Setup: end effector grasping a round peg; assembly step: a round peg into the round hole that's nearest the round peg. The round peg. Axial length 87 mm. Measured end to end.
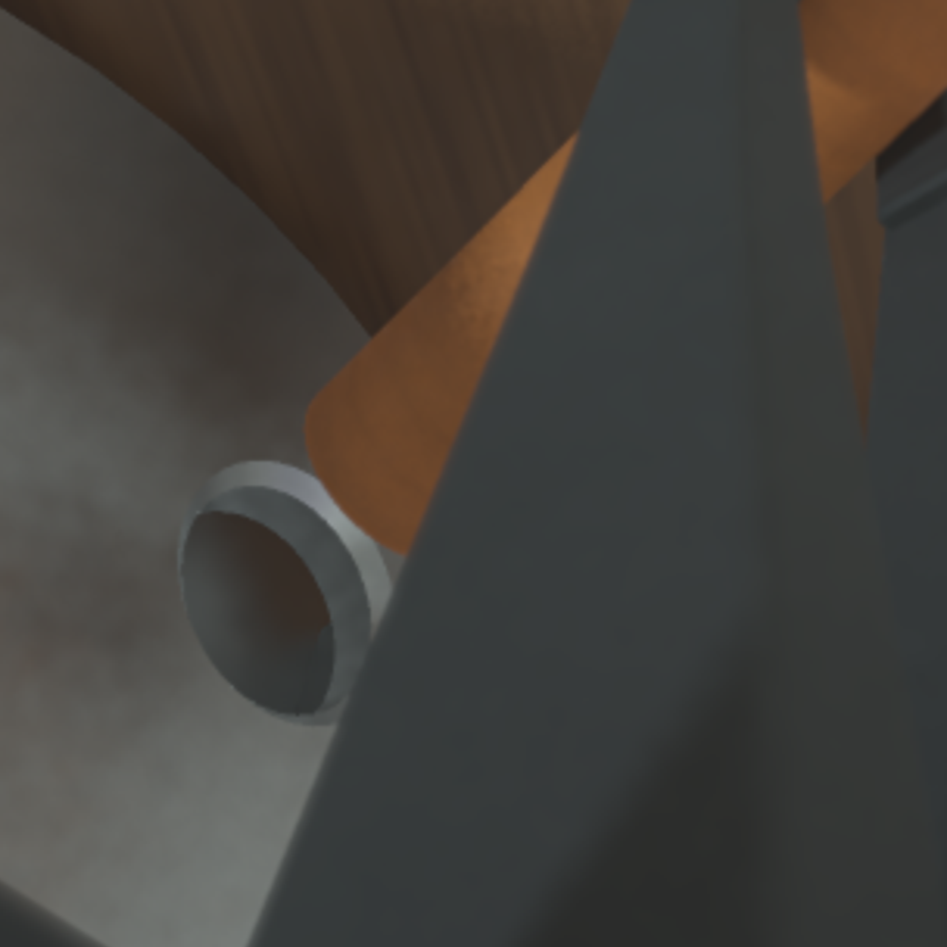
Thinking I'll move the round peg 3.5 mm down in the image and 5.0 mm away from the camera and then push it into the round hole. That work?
No. Swing the round peg's back end 9° down in the image and 4° toward the camera, pivoting on its tip. Then make that move, and guide it straight in.
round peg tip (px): [392, 469]
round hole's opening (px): [292, 588]
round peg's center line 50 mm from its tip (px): [812, 57]
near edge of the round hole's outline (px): [216, 641]
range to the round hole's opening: 17.5 cm
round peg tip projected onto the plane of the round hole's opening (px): [235, 577]
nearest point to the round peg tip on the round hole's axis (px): [446, 483]
